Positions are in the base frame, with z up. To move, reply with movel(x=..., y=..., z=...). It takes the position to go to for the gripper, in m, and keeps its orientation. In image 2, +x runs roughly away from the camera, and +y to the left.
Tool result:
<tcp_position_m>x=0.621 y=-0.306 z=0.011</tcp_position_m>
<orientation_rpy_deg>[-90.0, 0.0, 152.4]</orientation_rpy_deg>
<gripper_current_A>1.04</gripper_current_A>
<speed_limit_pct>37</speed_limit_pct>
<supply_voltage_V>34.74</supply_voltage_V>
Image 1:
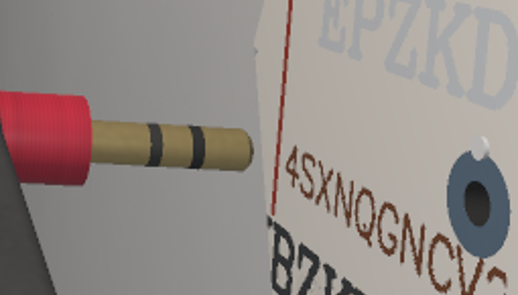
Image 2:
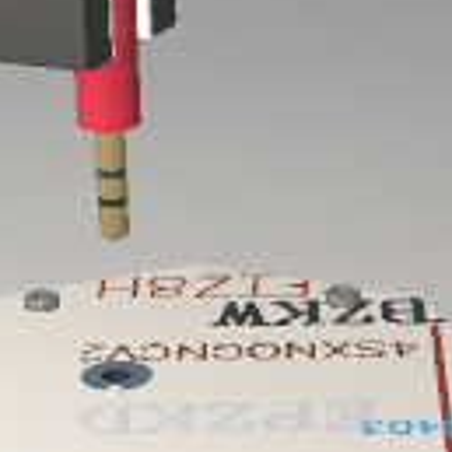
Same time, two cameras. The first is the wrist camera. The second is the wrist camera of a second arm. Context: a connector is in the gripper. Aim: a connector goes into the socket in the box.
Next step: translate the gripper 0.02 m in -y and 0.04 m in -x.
movel(x=0.581, y=-0.326, z=0.011)
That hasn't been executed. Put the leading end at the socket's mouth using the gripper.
movel(x=0.624, y=-0.305, z=-0.008)
